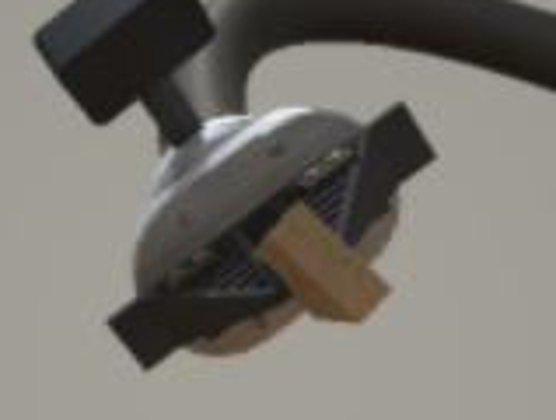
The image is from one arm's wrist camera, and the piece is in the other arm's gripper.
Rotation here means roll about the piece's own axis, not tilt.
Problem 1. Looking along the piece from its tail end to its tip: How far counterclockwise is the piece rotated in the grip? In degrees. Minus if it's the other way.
-10.7
